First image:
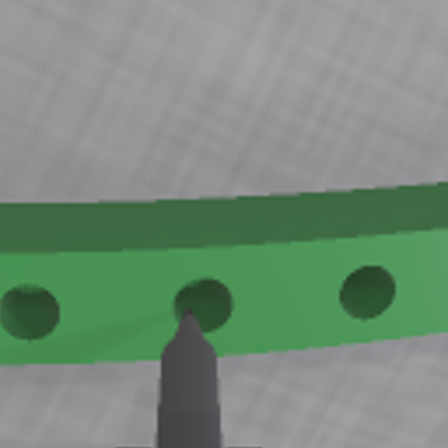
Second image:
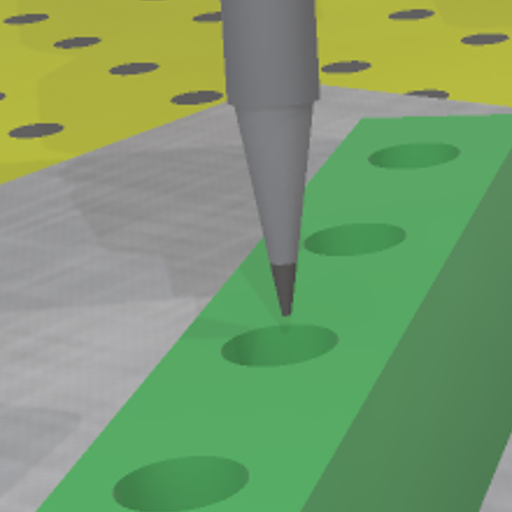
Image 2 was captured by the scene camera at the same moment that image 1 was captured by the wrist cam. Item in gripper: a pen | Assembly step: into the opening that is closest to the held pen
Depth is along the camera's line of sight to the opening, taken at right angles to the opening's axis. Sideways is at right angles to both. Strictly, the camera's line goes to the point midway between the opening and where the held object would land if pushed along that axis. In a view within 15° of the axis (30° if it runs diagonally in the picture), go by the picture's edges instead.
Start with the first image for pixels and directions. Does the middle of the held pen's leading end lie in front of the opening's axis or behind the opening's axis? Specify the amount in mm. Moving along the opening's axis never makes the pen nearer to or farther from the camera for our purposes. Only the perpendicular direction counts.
1.2 mm in front
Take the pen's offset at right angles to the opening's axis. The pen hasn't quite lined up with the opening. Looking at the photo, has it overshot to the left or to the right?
It has overshot to the left.
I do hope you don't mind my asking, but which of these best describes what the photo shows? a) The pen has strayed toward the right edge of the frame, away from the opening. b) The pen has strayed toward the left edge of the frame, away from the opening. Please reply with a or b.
b
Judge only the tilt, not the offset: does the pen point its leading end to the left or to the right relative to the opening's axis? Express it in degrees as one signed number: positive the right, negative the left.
8
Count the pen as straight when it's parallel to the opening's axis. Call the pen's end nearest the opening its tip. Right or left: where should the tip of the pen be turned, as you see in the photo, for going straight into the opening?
left
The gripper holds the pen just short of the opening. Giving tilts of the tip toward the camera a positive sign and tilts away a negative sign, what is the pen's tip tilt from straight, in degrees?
-3°
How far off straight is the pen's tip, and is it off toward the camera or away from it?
3°, away from the camera
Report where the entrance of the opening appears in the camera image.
[203, 306]
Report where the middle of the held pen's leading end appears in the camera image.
[188, 310]
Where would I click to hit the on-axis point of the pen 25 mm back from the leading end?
[188, 363]
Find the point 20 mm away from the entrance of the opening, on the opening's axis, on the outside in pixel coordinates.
[220, 346]
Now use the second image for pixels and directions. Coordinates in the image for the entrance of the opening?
[279, 345]
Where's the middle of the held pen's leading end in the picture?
[286, 315]
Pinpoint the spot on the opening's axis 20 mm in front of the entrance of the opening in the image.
[258, 164]
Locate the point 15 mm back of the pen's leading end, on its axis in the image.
[278, 176]
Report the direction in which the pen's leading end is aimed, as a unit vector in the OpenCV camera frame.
[0.03, 0.98, 0.17]
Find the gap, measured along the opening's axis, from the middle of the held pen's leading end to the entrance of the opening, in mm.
2.2
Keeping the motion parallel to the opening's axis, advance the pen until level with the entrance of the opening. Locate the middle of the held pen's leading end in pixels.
[288, 334]
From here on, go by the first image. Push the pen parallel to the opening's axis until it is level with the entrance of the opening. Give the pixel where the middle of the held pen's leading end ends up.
[187, 306]
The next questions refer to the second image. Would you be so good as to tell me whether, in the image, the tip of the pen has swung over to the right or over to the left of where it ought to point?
It has swung 3° over to the left.
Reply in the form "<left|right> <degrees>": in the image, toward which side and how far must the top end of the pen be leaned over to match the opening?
left 3
